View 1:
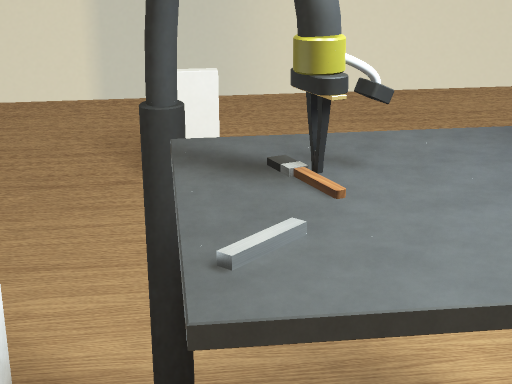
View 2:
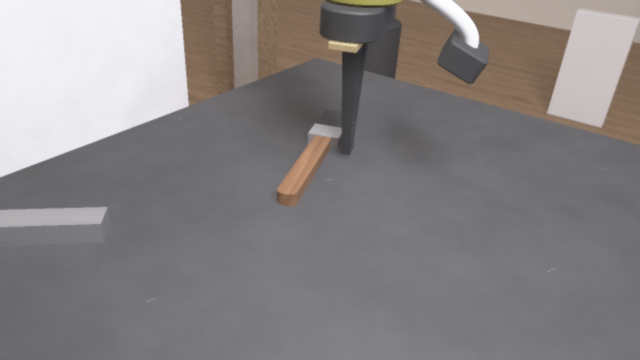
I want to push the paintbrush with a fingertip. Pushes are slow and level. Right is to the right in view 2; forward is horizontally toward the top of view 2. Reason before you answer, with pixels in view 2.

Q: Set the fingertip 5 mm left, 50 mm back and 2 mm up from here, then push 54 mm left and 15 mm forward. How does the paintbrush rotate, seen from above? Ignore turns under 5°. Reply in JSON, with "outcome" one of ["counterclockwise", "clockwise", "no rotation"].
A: Center of mass: (320, 145)
Path: (344, 173) to (288, 163)
Looking along the push, its line passes 46 mm left of the center of mass.
Pushing on the left turns it clockwise.
Answer: {"outcome": "clockwise"}
